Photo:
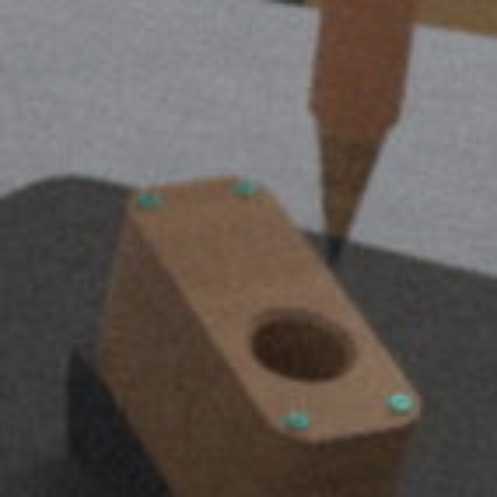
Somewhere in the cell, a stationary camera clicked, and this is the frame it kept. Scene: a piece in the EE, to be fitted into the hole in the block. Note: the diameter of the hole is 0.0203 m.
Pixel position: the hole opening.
[300, 344]
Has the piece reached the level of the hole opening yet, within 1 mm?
No
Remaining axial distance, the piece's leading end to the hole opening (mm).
28.6 mm
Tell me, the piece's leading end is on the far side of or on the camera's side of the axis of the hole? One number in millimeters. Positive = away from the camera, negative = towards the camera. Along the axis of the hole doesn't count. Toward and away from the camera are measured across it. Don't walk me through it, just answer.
-10.4
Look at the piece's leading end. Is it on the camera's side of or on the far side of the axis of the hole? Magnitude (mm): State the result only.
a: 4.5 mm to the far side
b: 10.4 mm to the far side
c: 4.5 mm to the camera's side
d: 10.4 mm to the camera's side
d
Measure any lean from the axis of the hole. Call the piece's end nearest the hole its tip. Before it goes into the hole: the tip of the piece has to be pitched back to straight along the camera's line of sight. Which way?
Toward the lens
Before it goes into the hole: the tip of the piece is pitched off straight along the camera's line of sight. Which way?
Away from the lens
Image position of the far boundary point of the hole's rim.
[308, 315]
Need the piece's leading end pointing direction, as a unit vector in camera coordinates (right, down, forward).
[-0.08, 0.70, 0.71]
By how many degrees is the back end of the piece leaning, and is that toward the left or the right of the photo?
5°, toward the left.
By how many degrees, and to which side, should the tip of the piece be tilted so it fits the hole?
5° to the left
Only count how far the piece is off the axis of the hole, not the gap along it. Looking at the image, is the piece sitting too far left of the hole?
No
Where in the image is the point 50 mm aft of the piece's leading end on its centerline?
[363, 48]
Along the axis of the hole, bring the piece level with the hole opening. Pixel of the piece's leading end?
[301, 378]
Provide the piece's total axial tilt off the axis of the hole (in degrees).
6°
